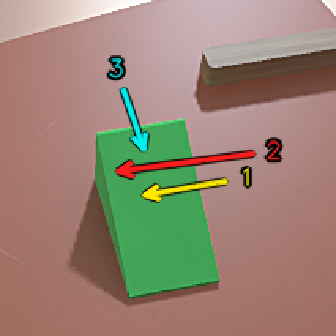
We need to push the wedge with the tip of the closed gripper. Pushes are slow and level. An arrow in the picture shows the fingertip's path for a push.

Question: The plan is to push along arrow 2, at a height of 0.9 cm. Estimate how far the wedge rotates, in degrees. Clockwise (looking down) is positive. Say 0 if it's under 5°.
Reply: -29
